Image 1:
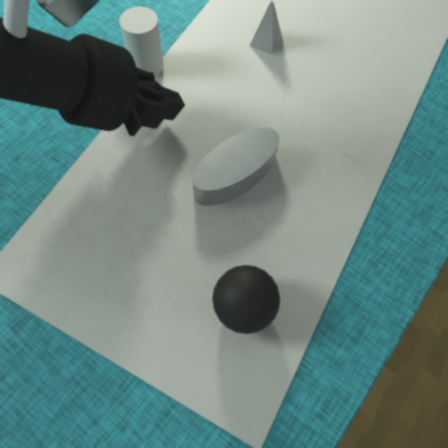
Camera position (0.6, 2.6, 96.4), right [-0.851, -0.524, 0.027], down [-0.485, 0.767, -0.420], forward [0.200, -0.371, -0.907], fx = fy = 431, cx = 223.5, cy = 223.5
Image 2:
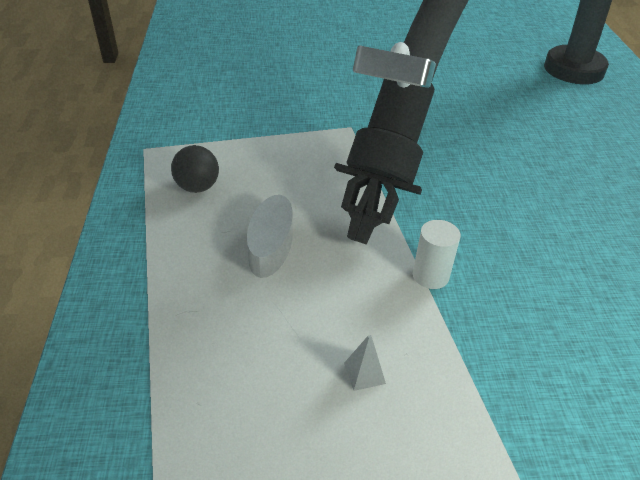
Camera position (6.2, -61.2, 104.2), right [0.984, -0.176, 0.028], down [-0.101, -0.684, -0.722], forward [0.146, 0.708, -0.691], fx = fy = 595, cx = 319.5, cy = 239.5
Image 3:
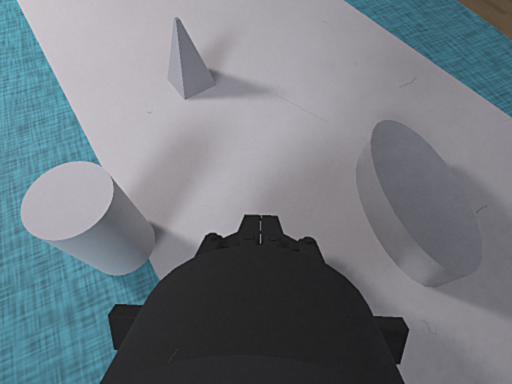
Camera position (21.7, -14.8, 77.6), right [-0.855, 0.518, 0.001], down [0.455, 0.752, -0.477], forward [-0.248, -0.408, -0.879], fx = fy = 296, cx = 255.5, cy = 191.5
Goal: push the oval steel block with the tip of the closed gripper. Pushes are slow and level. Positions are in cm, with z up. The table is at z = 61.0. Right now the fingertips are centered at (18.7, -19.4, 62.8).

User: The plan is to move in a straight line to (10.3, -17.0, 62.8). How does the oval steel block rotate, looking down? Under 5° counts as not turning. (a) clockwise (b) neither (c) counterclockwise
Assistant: b
